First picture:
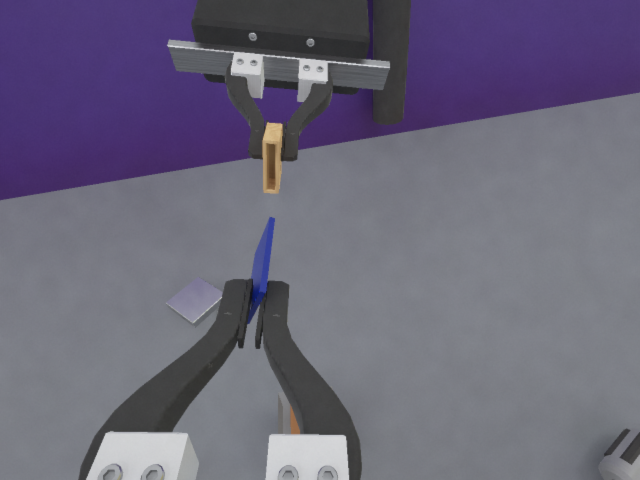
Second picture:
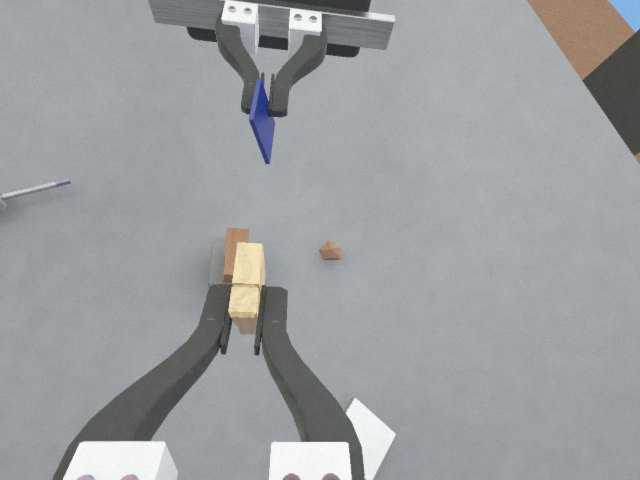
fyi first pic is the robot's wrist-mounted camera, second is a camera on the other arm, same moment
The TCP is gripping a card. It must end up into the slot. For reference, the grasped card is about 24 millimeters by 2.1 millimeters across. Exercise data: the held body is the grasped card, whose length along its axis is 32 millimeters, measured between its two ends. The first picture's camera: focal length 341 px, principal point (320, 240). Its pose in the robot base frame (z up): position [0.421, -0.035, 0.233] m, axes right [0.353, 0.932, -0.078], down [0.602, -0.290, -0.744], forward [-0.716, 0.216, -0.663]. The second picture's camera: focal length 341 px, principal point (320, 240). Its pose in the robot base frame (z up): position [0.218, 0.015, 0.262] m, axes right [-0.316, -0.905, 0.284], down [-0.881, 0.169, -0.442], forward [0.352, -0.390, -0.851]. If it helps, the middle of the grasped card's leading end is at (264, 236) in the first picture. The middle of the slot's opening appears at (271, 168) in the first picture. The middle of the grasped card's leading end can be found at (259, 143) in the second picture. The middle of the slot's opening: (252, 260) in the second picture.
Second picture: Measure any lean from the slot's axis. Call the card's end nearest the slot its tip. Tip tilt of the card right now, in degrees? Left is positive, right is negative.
+2°
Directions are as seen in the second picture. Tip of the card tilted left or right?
Left
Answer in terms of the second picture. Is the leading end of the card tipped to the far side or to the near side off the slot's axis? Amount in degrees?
10° to the near side
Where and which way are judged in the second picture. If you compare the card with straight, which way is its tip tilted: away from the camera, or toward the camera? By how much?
Toward the camera, 10 degrees
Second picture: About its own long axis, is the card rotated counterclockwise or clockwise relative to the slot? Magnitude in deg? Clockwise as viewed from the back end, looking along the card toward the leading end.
16° clockwise
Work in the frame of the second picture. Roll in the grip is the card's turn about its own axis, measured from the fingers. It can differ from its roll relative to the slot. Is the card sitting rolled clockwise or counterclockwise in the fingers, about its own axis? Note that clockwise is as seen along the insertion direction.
Clockwise
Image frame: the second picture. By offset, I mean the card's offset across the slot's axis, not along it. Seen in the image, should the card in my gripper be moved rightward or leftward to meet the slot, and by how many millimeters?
Rightward, 2.3 mm
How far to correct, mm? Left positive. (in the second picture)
-2.3 mm
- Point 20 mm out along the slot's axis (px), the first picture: (267, 188)
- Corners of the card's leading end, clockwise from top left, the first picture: (269, 216), (275, 217), (259, 254), (254, 253)
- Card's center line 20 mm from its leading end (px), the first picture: (258, 279)
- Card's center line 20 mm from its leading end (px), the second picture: (264, 116)
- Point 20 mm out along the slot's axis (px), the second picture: (257, 213)
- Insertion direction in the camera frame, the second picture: [-0.01, 0.90, -0.44]
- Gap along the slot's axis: 55.2 mm
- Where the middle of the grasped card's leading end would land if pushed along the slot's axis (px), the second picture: (246, 260)
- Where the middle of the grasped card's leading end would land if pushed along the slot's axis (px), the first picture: (275, 169)
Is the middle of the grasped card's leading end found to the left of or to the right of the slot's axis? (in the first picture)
Right
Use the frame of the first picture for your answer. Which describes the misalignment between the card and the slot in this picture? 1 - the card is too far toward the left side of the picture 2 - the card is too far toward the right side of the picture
2
